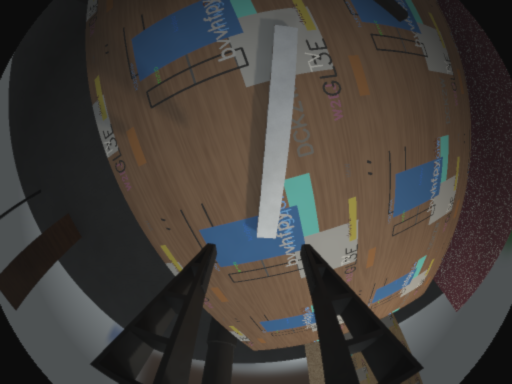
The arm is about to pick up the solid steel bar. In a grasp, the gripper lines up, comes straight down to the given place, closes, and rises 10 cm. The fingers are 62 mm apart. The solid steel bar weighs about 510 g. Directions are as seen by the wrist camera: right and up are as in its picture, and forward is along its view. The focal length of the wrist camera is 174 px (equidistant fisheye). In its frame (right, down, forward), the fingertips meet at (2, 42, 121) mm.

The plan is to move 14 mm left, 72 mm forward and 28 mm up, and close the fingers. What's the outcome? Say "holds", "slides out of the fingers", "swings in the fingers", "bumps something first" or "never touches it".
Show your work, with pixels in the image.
Open fingertips: (218, 204) and (273, 205)
Their height above the table: 6 mm
Way in: a finger hits the solid steel bar at (274, 203).
Answer: bumps something first

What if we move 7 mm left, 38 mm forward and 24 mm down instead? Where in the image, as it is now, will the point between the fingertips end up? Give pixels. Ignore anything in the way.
(250, 260)

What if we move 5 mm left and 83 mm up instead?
(252, 135)

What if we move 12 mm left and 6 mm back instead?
(242, 252)

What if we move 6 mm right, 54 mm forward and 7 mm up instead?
(263, 226)

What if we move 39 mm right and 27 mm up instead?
(311, 212)

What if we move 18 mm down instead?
(258, 271)

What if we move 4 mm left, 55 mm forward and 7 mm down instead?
(254, 239)

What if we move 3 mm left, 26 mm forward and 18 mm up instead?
(254, 219)
